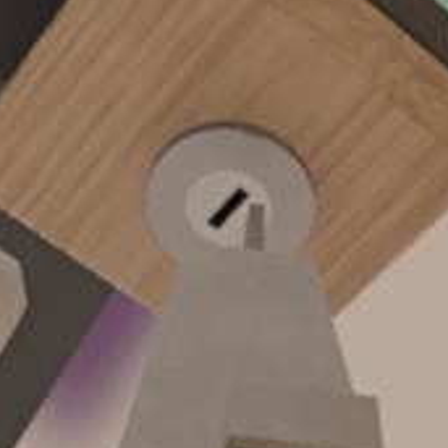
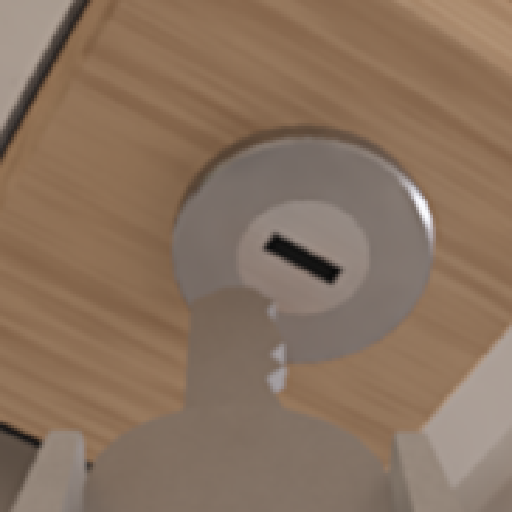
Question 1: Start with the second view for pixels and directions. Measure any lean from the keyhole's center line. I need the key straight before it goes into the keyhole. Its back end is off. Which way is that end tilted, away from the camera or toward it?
Toward the camera.

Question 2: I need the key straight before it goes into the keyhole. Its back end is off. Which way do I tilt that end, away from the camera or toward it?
Away from the camera.

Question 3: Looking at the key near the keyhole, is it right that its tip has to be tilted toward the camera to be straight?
Yes

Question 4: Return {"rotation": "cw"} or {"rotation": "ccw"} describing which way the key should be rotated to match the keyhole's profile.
{"rotation": "cw"}

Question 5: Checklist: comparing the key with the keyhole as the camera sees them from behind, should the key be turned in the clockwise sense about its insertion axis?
Yes

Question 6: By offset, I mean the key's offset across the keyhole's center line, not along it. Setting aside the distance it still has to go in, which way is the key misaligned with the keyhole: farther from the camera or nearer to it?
Nearer

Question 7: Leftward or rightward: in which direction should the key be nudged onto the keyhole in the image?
Rightward

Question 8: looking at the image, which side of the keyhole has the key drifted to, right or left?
left
